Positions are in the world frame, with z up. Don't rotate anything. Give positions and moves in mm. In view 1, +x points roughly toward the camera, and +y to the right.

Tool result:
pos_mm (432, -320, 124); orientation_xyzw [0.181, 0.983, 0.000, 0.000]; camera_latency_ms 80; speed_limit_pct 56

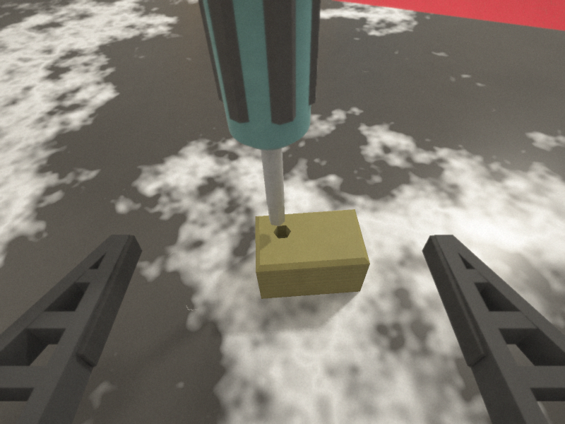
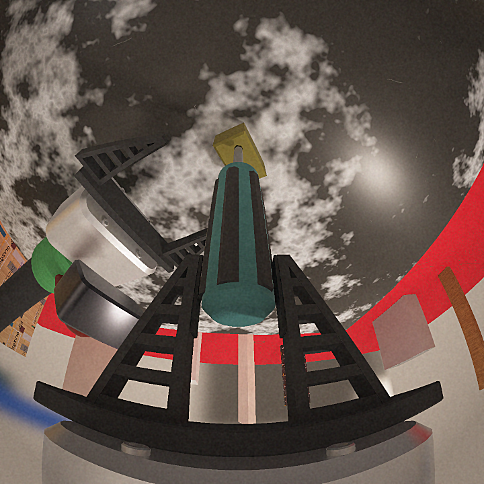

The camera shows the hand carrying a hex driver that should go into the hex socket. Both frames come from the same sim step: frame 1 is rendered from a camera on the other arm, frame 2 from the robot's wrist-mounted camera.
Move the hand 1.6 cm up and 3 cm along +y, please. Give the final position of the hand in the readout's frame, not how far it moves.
(432, -290, 140)
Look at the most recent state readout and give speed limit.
56%
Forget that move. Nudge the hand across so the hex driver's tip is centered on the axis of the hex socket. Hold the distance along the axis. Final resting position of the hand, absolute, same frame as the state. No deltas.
(433, -318, 124)
